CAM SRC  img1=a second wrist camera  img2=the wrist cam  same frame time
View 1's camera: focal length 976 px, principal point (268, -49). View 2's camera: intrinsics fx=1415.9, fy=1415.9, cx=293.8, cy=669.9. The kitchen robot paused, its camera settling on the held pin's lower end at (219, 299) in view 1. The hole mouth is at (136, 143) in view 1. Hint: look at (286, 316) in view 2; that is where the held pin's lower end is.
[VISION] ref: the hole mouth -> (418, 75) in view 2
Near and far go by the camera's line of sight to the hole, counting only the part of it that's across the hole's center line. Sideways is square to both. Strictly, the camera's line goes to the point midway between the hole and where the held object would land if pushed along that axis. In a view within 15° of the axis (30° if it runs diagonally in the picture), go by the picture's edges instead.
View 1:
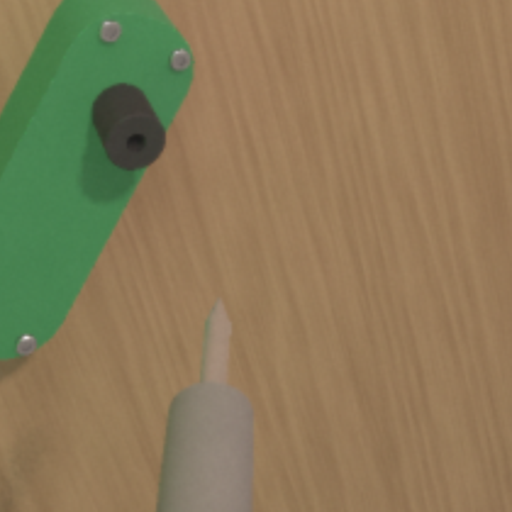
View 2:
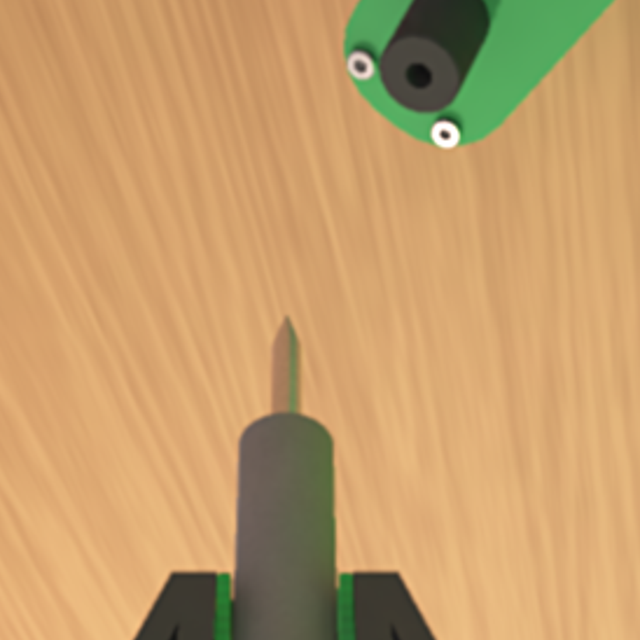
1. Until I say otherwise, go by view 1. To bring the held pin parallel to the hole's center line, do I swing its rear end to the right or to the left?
right
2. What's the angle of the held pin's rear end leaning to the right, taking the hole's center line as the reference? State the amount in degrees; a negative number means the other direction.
-20
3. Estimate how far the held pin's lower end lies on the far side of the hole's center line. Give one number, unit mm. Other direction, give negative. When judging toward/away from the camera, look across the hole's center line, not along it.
-0.5
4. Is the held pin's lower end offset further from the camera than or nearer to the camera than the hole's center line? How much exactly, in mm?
nearer, 0.5 mm
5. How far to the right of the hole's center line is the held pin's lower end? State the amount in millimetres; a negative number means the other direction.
0.6
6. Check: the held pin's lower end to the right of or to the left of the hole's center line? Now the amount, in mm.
right, 0.6 mm
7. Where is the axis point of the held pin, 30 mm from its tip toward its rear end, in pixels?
(206, 476)
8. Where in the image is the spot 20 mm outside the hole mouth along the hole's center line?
(163, 197)
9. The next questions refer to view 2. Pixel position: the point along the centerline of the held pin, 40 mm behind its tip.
(285, 581)
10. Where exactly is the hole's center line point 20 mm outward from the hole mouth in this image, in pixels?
(371, 162)
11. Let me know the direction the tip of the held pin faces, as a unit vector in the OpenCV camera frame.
[0.00, -0.81, 0.59]
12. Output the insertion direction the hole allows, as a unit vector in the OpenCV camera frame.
[0.35, -0.78, 0.53]
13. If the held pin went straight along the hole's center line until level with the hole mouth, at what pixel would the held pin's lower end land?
(416, 79)
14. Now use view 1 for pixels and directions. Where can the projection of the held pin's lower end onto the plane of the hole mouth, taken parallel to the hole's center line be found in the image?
(138, 139)
